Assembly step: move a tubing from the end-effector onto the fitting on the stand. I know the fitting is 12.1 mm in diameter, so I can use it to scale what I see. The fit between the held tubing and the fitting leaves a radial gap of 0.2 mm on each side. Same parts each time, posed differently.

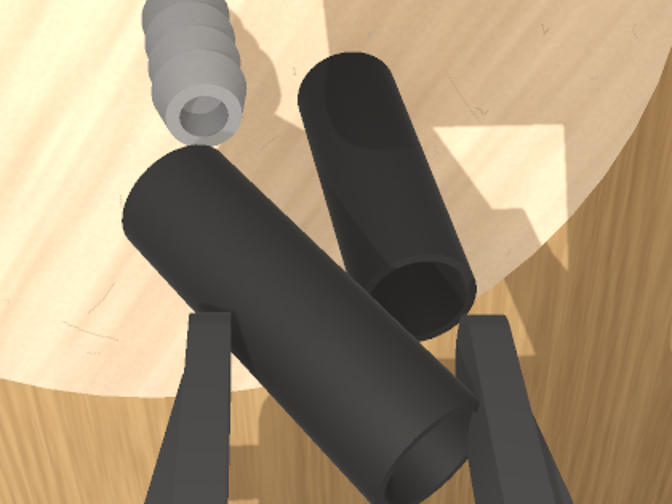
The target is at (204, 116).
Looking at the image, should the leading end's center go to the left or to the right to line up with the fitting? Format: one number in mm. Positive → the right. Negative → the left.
+5
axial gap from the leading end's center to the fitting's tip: 13 mm

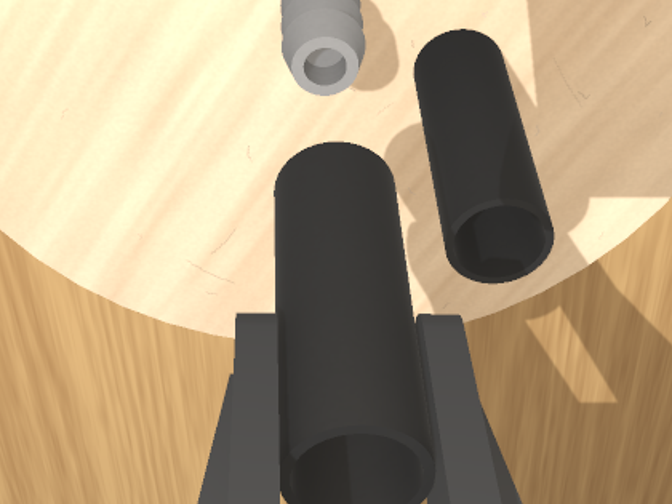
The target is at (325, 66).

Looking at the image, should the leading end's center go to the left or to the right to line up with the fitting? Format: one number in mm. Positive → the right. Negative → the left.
0
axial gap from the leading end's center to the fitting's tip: 29 mm

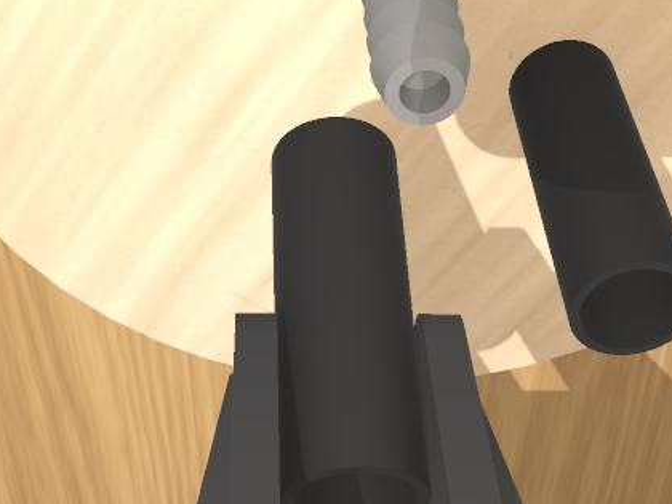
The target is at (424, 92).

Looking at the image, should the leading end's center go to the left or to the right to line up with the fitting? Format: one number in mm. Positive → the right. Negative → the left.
+12
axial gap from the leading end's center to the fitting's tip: 3 mm

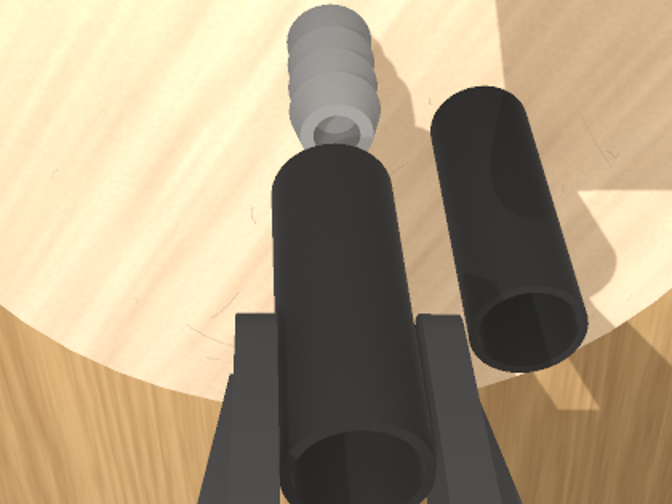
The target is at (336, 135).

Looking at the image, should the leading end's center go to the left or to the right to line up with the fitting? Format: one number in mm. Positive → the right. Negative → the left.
+1
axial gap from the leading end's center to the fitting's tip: 11 mm

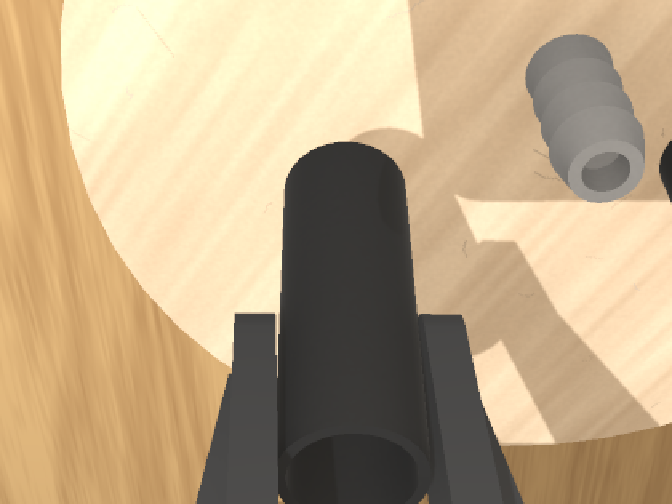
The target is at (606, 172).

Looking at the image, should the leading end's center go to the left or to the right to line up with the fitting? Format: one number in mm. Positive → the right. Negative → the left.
+31
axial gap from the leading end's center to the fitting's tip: 2 mm
